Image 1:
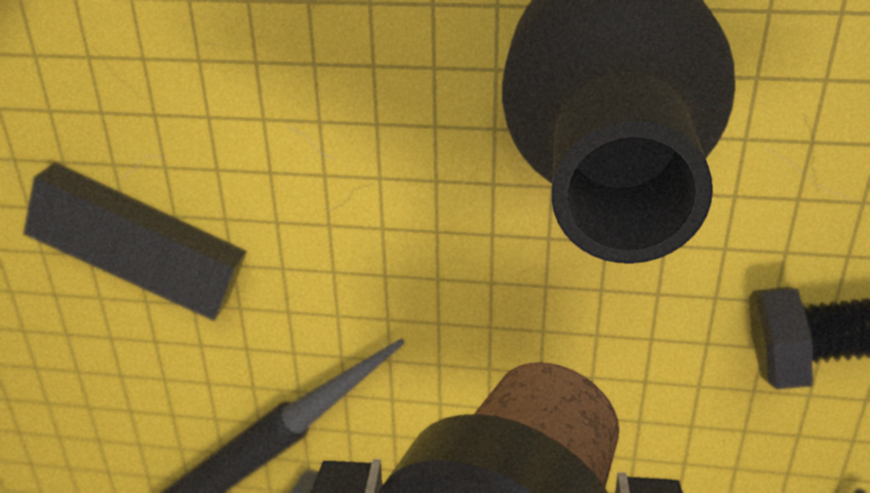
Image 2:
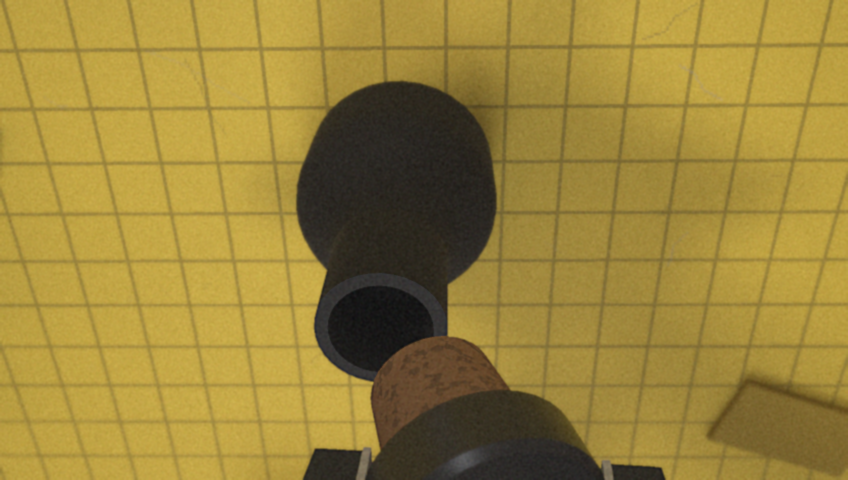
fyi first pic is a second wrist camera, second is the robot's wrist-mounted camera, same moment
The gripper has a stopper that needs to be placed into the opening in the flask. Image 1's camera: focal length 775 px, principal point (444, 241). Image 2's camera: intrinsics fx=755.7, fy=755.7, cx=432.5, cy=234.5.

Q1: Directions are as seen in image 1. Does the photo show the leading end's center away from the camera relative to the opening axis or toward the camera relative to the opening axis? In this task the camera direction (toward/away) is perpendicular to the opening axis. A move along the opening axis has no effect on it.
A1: Away
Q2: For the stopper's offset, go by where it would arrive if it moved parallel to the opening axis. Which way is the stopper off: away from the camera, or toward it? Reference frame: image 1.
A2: away
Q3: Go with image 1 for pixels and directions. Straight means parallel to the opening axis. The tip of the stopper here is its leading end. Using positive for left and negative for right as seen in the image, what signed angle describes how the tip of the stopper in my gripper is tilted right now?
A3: -16.9°
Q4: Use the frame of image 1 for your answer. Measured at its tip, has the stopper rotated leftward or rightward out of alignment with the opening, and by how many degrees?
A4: Rightward, 16.9°
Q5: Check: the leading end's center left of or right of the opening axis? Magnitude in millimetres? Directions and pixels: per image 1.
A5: Left, 12.3 mm
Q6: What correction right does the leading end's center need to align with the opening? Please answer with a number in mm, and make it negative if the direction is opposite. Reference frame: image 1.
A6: 12.3
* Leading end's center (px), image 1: (555, 416)
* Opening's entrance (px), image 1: (630, 195)
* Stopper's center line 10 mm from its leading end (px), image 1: (529, 466)
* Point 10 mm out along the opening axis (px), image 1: (634, 224)
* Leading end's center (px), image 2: (432, 388)
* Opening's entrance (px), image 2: (380, 330)
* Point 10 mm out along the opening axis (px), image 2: (376, 363)
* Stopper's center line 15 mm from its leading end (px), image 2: (466, 467)
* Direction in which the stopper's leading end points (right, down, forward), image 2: [-0.28, -0.46, 0.84]
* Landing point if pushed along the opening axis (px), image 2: (435, 256)
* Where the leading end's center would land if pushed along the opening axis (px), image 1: (559, 277)
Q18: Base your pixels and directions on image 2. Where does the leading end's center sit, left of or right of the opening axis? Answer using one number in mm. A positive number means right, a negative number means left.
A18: 8.9
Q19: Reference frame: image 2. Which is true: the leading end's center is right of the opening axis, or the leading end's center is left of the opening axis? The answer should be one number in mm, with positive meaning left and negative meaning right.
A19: -8.9
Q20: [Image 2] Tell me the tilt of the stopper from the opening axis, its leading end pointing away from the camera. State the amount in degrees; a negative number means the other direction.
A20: 1.6
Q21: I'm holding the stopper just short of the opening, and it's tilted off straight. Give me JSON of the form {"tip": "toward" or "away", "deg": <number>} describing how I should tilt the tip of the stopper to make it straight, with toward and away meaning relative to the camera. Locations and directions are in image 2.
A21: {"tip": "toward", "deg": 1.6}
